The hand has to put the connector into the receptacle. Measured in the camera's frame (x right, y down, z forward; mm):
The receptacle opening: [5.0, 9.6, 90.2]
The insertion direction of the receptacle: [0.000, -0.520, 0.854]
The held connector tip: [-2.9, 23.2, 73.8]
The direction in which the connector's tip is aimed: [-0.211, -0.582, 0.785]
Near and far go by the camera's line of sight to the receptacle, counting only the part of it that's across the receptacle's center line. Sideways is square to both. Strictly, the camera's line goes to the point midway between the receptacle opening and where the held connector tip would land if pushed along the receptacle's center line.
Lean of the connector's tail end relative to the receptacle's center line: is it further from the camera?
Yes
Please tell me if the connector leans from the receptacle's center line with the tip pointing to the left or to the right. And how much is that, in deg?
Left, 12°
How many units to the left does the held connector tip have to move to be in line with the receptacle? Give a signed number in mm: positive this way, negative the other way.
-7.9
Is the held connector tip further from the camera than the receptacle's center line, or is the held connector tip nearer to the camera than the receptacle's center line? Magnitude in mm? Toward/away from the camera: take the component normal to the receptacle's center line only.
Further, 2.9 mm
